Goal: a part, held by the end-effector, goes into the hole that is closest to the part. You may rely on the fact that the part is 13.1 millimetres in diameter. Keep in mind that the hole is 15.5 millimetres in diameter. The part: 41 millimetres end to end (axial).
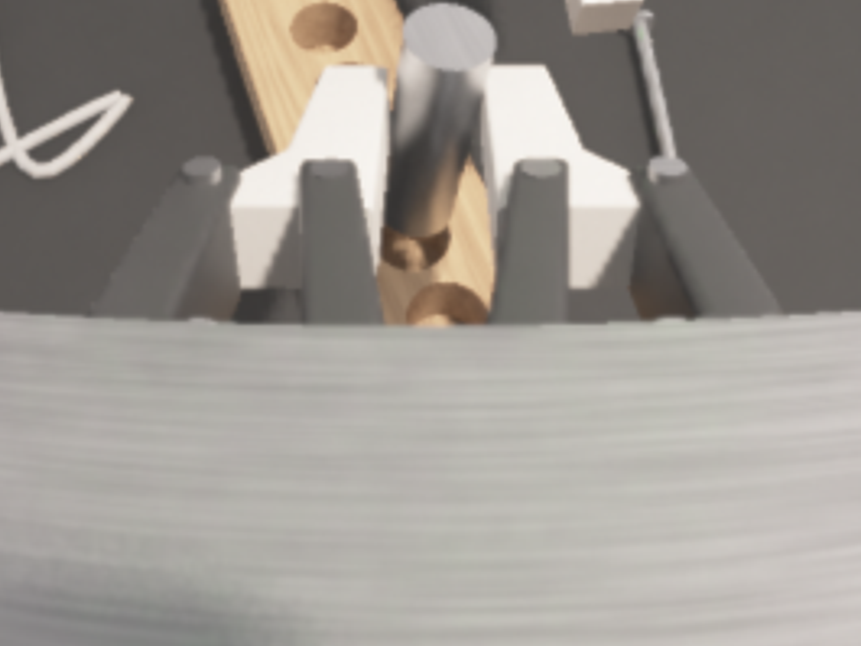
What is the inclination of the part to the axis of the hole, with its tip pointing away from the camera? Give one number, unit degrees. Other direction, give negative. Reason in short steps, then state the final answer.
If it were straight, the part would be seen about 31° from end-on
It's seen about 36° from end-on
Its back end leans 36 - 31 = 5° farther from the camera, so its tip points closer to the camera
Answer: -5

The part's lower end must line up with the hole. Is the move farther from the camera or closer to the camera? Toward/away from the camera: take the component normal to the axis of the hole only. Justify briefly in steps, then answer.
Tip at [415, 205], hole at [411, 235]
Gap along the axis ≈ 22.1 mm
Pushed straight in, it lands at [410, 264]
Its miss has a component of 28.4 px closer to the camera
Scale that way ≈ 4.58 px/mm
Offset = 28.4 / 4.58 = 6.2 mm
Answer: farther

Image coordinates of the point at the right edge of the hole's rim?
[451, 238]

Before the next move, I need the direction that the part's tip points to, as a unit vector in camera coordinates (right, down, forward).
[-0.15, 0.65, 0.74]

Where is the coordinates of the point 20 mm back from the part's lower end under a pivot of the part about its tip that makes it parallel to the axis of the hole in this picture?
[421, 138]
